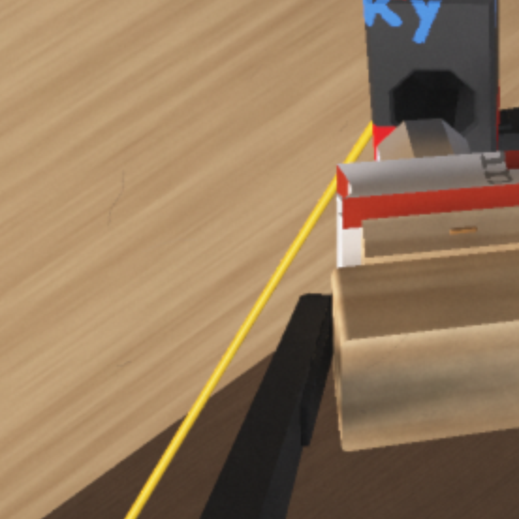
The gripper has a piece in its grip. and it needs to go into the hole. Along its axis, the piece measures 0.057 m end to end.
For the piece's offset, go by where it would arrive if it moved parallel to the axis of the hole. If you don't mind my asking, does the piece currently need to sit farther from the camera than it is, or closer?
farther
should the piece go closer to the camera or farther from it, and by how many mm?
farther from the camera, 4.9 mm
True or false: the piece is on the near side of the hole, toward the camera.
True
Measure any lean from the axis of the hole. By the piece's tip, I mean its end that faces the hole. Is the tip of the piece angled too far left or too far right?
Too far left
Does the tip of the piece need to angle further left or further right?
Further right
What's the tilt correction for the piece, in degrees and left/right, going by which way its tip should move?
15° right
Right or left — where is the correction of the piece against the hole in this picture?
Right
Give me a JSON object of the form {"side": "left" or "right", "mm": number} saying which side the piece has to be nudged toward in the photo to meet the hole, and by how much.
{"side": "right", "mm": 1.0}
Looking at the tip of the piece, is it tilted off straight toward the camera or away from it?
Away
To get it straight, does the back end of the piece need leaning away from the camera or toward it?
Away from the camera
